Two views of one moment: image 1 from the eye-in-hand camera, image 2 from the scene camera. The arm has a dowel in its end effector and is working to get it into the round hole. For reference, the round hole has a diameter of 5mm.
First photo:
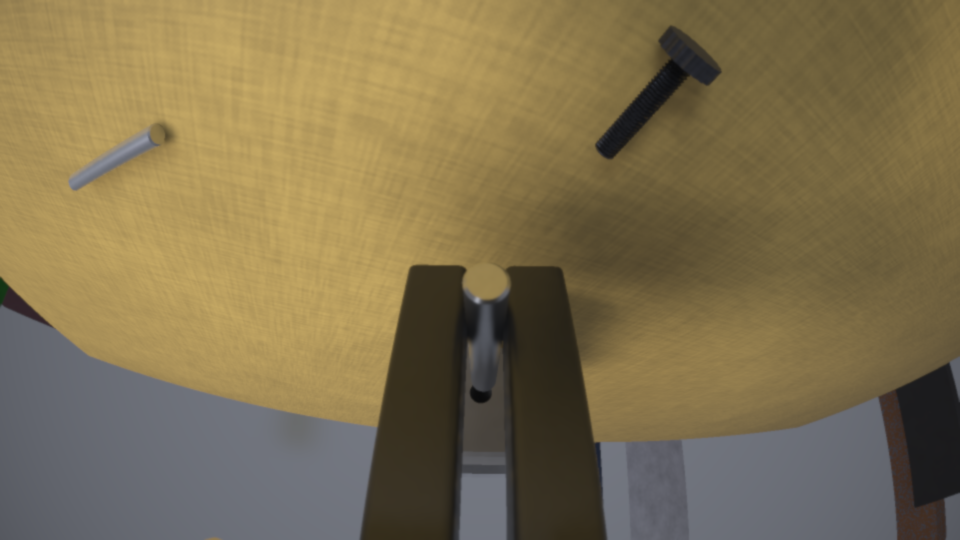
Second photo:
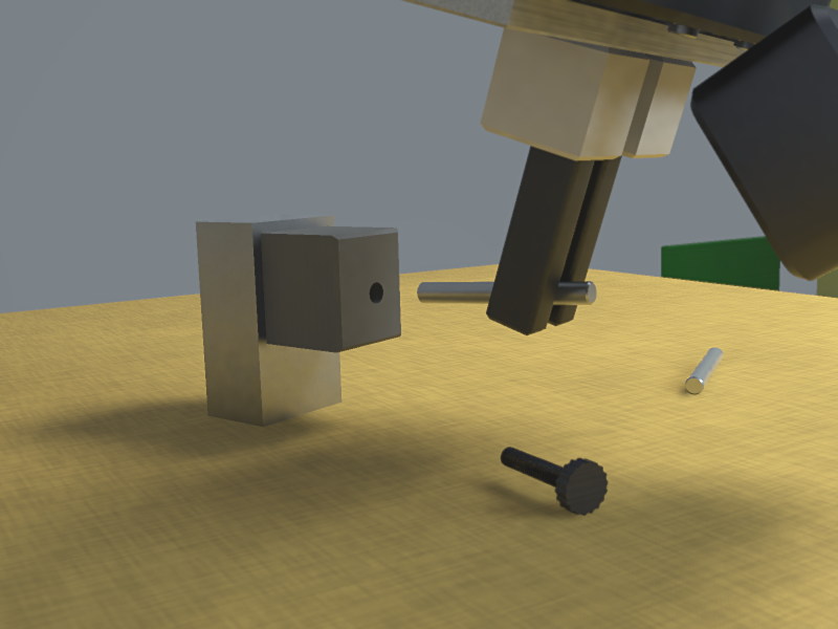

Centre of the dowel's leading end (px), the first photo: (483, 379)
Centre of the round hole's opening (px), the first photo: (480, 392)
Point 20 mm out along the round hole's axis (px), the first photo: (485, 364)
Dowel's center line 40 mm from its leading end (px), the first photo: (486, 287)
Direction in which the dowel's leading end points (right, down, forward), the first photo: [0.00, 0.48, 0.88]
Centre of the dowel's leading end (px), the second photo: (422, 292)
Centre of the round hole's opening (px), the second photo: (376, 293)
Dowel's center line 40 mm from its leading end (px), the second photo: (585, 293)
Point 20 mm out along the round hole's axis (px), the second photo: (446, 298)
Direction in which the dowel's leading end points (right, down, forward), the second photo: [-0.82, -0.02, 0.58]
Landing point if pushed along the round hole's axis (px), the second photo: (376, 289)
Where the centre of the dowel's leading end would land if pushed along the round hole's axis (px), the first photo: (480, 396)

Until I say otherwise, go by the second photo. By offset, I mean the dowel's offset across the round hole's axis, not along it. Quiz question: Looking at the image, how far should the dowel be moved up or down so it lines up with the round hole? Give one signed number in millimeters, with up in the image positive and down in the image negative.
-0.9 mm

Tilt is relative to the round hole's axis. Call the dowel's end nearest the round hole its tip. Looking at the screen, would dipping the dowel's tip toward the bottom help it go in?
No

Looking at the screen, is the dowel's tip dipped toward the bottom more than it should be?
Yes

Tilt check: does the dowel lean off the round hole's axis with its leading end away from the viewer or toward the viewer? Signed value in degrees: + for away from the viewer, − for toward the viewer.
-1.8

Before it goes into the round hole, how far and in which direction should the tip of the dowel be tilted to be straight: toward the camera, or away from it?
1.8° away from the camera
